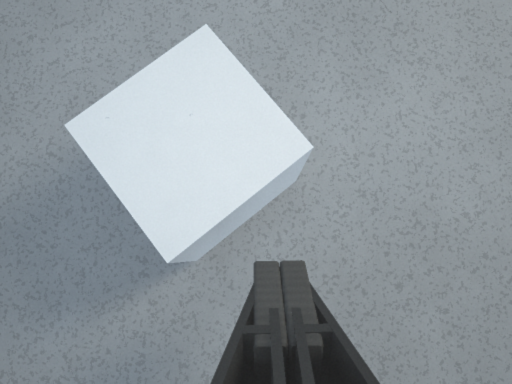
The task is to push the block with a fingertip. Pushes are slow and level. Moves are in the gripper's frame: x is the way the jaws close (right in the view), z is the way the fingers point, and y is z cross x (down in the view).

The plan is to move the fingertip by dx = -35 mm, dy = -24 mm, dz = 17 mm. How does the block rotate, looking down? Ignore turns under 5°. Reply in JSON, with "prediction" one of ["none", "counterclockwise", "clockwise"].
{"prediction": "clockwise"}

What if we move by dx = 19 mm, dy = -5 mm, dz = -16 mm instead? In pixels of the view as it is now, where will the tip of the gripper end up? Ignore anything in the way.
[362, 316]

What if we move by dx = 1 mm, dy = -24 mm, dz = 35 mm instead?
[276, 165]

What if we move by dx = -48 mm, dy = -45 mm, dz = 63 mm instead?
[147, 91]

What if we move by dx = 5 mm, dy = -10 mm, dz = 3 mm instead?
[296, 251]

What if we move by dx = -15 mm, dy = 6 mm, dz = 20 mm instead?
[229, 263]
